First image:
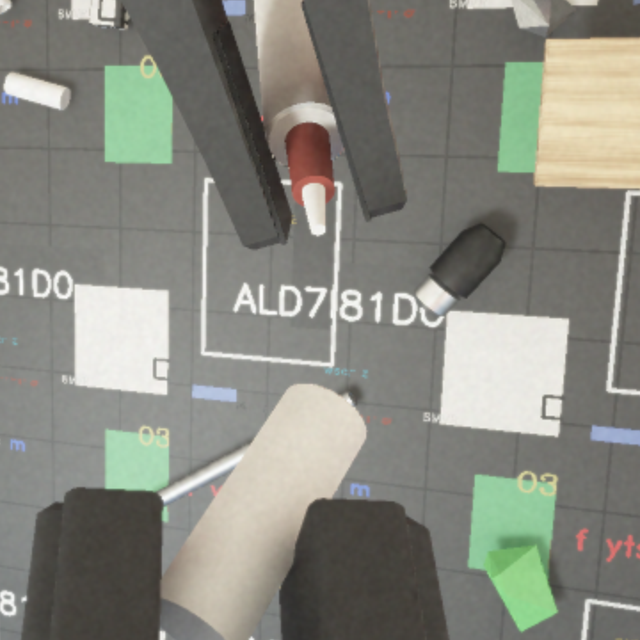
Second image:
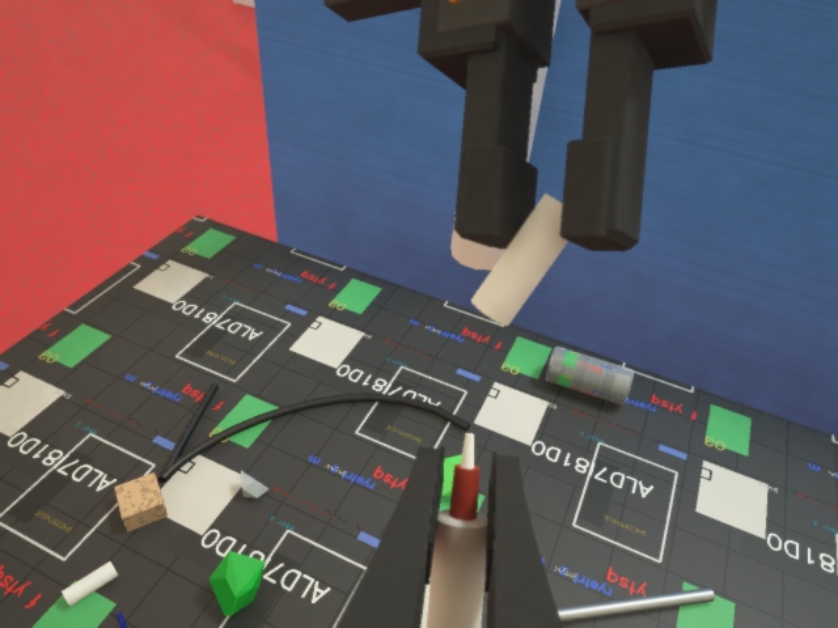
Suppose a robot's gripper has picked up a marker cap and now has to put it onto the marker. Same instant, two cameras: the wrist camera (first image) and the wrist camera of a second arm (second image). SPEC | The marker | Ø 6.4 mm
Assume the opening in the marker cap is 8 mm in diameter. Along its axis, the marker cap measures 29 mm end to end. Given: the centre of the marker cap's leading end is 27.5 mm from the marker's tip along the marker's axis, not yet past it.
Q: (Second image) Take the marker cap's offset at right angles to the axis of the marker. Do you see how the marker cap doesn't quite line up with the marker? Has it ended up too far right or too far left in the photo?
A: It's ended up too far right.
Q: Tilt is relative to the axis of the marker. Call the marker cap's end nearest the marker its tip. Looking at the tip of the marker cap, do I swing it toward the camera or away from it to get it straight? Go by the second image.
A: Toward
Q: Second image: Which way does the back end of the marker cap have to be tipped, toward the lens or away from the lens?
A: Away from the lens
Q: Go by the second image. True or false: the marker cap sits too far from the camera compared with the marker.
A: True
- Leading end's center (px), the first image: (325, 414)
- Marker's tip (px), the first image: (318, 229)
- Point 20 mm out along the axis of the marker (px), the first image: (333, 350)
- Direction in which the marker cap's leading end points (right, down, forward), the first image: [0.53, -0.65, 0.54]
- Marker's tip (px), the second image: (469, 434)
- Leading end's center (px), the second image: (489, 313)
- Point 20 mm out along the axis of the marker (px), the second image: (477, 346)
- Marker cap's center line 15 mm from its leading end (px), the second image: (527, 259)
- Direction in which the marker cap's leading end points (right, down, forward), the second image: [-0.55, 0.81, 0.21]
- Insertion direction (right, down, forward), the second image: [-0.08, 1.00, -0.01]
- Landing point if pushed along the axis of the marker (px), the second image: (478, 434)
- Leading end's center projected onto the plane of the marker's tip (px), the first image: (306, 241)
